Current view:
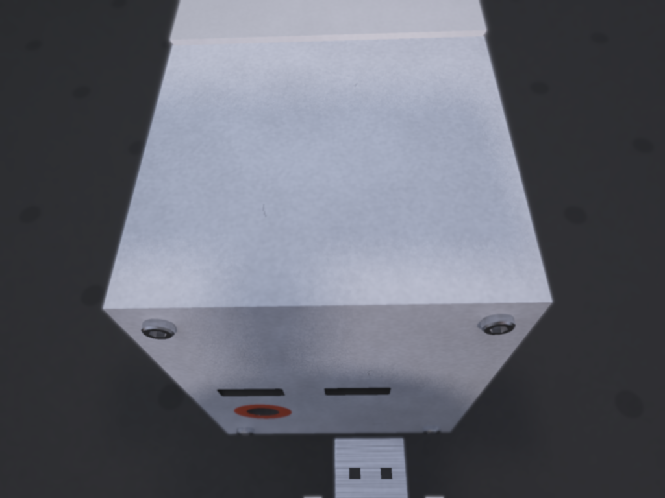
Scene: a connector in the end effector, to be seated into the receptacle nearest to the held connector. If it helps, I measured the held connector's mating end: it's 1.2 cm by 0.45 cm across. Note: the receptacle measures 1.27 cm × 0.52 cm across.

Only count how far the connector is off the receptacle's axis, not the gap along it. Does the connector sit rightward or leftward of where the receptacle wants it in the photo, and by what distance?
Rightward, 1.7 mm
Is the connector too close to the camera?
Yes.
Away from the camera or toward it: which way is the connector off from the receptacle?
toward
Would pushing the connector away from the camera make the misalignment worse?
No
